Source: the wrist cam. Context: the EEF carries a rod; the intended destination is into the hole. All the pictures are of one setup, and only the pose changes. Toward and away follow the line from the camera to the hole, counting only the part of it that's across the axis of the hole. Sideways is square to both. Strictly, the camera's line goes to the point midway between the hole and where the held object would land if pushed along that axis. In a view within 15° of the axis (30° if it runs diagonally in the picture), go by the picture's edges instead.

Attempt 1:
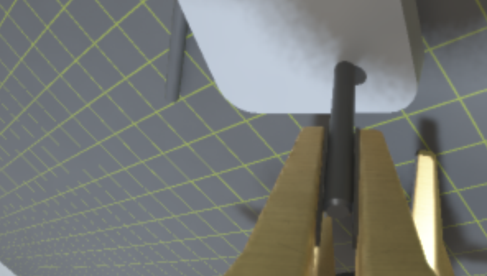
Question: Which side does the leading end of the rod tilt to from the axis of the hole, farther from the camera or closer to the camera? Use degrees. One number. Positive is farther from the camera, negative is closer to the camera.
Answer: 9
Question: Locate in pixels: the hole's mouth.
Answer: (354, 75)
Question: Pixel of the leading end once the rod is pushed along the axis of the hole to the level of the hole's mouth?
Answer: (346, 65)
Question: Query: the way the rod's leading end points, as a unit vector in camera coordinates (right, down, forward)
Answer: [0.07, -0.60, 0.80]
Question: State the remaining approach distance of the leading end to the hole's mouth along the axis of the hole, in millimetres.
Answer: 1.6 mm

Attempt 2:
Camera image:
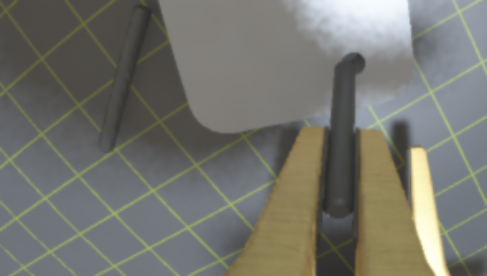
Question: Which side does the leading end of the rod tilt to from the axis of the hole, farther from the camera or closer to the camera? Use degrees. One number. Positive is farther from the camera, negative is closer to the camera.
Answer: -7
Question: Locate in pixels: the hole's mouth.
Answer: (353, 64)
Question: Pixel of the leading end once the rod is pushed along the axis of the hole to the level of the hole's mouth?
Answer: (344, 66)
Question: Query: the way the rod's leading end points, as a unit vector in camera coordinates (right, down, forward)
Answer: [0.07, -0.60, 0.80]
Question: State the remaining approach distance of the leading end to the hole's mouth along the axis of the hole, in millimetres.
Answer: 1.7 mm

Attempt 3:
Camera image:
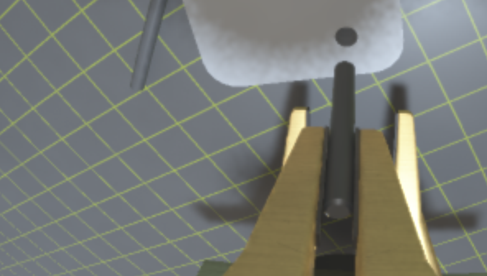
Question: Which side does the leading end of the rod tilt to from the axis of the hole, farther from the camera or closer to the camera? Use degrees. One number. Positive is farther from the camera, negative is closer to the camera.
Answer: 0
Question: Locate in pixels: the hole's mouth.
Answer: (346, 37)
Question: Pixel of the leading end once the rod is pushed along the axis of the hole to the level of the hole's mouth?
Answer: (346, 37)
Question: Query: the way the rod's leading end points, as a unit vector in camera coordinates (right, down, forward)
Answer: [0.07, -0.60, 0.80]
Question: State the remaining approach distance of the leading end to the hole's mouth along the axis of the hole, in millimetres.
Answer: 17.3 mm
